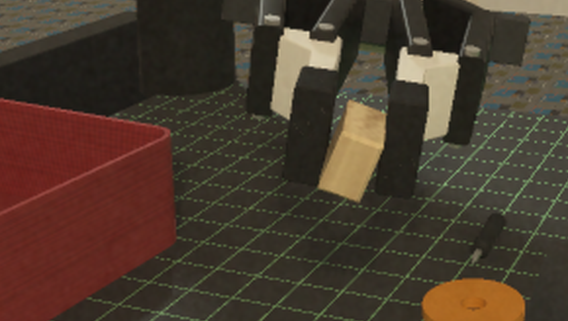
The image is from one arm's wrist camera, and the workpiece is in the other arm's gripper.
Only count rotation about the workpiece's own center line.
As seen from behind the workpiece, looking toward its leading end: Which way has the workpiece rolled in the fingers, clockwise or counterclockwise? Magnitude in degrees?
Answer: counterclockwise, 13.5°
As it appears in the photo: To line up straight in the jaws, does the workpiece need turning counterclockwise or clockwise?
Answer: counterclockwise
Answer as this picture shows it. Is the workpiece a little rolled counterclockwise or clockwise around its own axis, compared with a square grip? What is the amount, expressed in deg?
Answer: clockwise, 13.5°
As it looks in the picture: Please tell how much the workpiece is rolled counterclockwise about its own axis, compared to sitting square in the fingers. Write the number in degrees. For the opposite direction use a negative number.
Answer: -13.5
